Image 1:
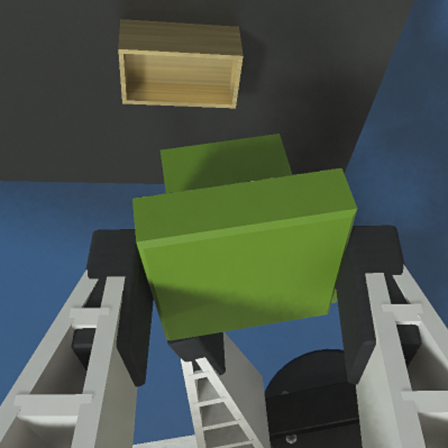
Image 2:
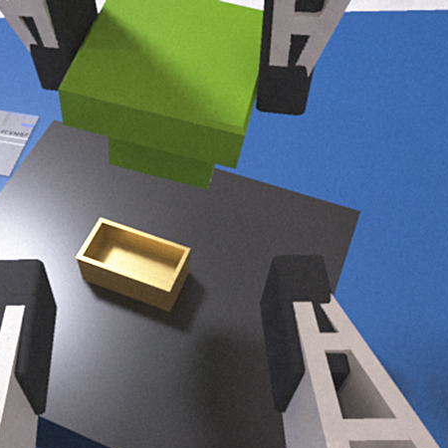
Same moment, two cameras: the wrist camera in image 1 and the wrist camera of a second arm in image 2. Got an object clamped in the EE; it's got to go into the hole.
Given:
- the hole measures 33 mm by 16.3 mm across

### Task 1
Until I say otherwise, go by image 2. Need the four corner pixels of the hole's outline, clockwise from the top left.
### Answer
(102, 221), (185, 250), (167, 287), (81, 255)
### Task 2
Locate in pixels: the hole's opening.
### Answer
(133, 253)
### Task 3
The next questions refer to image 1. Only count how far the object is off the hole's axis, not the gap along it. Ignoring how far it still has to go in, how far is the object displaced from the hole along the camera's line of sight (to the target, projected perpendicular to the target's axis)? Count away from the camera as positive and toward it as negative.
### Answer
-6.9 mm
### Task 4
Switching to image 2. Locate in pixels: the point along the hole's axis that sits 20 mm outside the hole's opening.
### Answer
(129, 217)
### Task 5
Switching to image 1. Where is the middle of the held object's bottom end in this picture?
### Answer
(221, 157)
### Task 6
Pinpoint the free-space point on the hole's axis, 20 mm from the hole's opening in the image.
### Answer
(182, 125)
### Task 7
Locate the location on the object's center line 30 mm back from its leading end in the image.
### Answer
(242, 255)
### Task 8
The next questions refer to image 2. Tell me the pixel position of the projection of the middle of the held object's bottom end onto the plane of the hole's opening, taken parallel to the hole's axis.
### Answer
(165, 243)
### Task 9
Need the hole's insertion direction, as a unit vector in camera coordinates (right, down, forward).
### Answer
[0.04, 0.49, 0.87]
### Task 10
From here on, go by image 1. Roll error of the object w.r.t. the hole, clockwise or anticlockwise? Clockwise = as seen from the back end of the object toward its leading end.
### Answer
anticlockwise
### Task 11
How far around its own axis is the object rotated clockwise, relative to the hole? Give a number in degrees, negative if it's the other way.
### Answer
-8
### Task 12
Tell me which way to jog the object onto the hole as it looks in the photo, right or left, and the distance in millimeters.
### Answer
Left, 9.7 millimeters
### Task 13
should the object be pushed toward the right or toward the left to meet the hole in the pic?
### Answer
toward the left
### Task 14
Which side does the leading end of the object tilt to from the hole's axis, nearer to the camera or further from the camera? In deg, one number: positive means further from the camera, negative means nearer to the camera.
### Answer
-1
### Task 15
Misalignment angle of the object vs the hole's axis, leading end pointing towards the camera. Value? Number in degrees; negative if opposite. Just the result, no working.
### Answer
1
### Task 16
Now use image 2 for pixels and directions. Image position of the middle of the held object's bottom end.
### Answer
(163, 162)
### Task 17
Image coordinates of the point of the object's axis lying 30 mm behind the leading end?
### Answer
(172, 76)
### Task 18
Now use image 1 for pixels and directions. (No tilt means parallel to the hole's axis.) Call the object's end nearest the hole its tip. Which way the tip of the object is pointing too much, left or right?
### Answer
It points too much to the left.
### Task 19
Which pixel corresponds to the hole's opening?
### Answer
(180, 80)
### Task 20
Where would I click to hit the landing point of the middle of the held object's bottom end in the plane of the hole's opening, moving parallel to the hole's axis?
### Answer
(212, 59)
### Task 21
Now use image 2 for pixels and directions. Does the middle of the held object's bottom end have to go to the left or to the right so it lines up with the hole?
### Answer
left
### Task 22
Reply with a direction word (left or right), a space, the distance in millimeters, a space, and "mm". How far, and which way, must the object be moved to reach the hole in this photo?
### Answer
left 11.5 mm
